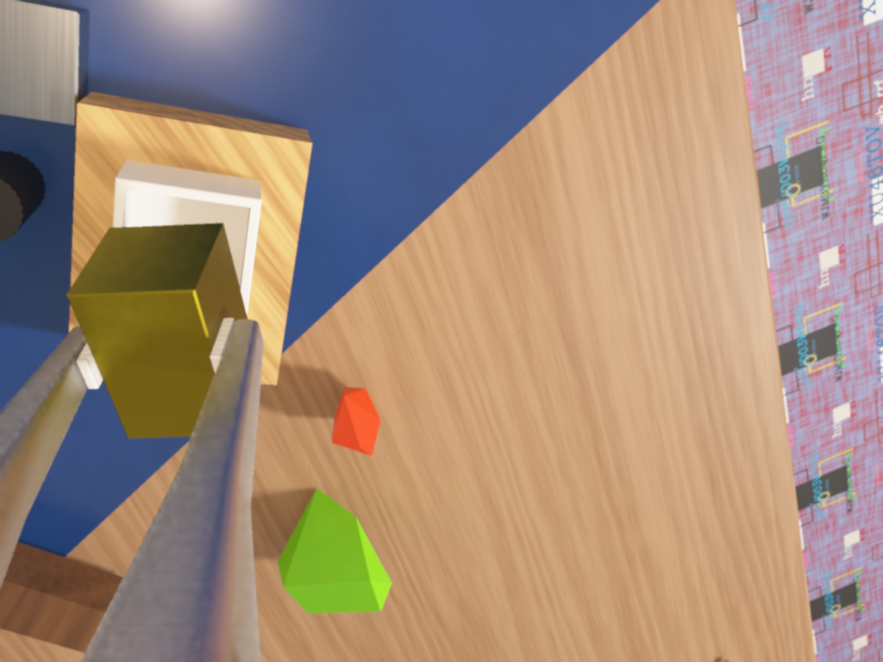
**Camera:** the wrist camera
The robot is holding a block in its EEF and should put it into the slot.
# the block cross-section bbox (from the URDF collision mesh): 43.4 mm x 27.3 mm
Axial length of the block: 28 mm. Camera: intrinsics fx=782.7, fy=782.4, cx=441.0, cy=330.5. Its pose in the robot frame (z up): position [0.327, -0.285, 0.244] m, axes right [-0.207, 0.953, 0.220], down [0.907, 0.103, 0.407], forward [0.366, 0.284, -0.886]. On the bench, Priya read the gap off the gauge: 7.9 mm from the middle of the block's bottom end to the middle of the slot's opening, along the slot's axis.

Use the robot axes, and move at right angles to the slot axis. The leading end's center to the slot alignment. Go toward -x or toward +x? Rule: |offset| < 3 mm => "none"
none
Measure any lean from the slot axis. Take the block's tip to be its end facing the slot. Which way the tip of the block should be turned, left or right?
It should be turned to the left.
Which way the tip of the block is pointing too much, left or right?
It points too much to the right.
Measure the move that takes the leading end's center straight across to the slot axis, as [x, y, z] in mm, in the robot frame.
[-0.4, -2.6, 0.0]
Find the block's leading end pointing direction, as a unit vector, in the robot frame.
[-0.28, 0.16, -0.95]
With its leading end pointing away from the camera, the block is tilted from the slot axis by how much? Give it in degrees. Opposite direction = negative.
-17
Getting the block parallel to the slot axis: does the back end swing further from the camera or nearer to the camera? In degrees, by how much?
nearer, 17°
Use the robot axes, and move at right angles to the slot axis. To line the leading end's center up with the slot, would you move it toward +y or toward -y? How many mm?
-y, 2.6 mm
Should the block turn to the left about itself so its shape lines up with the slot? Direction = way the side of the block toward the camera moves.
no
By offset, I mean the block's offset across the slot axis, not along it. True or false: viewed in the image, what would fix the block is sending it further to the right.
False
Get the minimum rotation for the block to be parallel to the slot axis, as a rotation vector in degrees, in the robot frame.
[-9, -16, 0]
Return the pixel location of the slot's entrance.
x=181, y=284
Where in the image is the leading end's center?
x=189, y=298
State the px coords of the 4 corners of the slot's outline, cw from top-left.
x=124, y=189, x=251, y=207, x=231, y=368, x=114, y=358
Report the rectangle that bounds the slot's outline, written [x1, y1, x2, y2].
[114, 189, 251, 368]
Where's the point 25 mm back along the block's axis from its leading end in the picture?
x=162, y=362
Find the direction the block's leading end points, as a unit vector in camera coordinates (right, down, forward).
[0.00, -0.62, 0.78]
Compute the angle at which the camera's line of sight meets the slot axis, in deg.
21°
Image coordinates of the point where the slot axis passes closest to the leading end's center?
x=179, y=295
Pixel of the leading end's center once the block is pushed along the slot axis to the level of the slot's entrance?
x=191, y=286
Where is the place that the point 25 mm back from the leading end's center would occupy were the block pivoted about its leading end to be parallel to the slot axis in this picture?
x=182, y=339
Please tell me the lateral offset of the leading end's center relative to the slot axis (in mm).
2.6 mm
